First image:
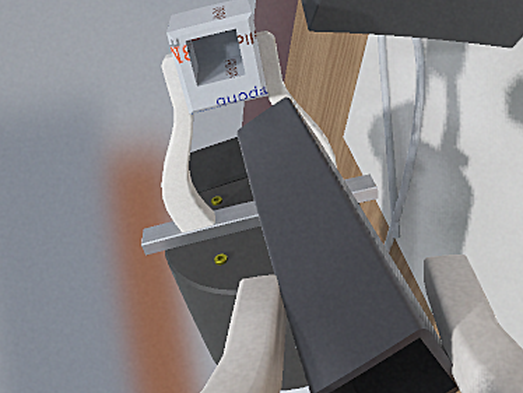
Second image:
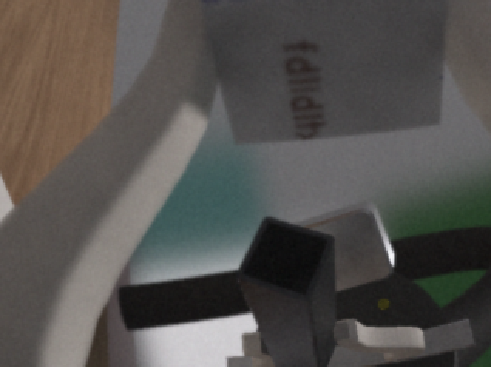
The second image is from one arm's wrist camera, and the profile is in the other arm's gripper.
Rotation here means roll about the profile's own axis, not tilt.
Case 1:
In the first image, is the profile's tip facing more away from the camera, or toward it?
away
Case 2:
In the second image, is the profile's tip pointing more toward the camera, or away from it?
toward
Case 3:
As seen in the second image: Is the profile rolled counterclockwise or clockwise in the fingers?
clockwise
